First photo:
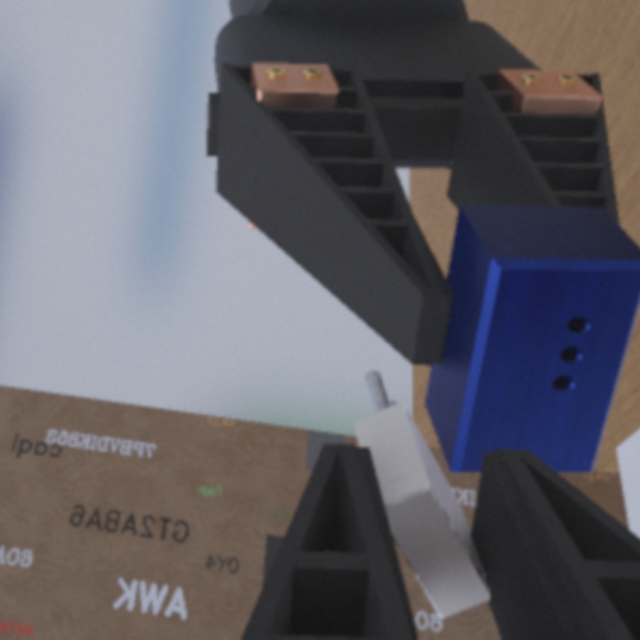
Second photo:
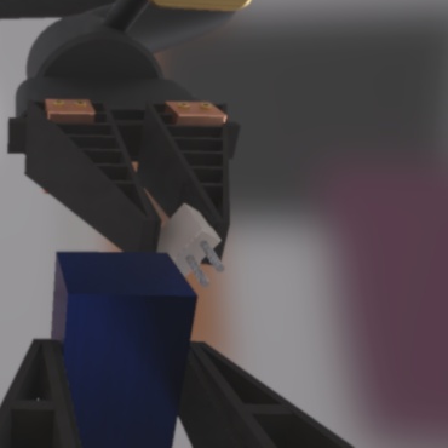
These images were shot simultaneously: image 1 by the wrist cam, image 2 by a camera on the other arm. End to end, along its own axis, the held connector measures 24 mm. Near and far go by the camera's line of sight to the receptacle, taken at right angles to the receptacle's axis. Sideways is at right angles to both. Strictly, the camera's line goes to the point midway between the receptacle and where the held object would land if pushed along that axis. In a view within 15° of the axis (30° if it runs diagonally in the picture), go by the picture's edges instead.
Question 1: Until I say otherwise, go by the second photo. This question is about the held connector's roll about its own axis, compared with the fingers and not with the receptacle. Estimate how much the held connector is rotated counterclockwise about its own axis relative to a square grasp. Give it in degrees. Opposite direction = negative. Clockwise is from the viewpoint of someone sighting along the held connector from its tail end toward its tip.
+31

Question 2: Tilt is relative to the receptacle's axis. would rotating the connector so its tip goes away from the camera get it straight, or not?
no

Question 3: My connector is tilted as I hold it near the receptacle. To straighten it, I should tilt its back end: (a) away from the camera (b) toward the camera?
a

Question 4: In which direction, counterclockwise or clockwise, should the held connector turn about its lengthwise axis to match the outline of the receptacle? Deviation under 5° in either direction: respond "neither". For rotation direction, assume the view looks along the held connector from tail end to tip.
Clockwise

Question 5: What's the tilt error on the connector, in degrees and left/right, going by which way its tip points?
4° left

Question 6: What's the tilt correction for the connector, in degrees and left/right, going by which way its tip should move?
4° right
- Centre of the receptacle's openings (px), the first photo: [570, 355]
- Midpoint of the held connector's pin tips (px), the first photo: [390, 406]
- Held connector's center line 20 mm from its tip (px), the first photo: [426, 525]
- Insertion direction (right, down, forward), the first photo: [-0.03, -0.40, 0.92]
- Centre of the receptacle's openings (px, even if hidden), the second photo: [92, 312]
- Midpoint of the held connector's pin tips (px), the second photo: [205, 283]
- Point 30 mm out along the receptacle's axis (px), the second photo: [69, 244]
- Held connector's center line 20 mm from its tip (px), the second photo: [177, 237]
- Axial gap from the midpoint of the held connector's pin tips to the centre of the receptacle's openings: 11.2 mm
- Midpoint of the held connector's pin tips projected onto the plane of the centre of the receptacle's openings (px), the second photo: [227, 313]
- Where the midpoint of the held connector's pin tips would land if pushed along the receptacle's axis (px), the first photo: [372, 351]

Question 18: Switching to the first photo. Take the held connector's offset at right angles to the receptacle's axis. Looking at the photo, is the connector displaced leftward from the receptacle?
Yes

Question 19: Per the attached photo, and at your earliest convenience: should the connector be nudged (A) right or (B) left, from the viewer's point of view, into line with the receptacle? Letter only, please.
A
